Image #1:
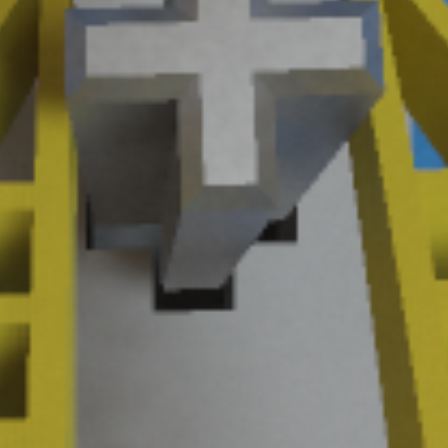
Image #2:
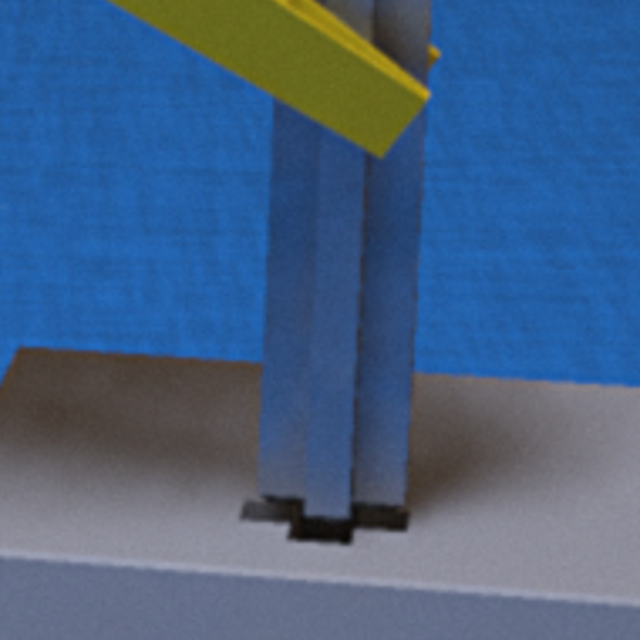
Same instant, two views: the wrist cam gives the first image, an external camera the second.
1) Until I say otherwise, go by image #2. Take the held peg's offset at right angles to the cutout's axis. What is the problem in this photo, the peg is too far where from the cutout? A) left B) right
B
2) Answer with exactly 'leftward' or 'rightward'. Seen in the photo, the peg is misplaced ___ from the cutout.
rightward
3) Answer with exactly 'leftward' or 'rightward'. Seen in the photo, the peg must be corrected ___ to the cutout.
leftward
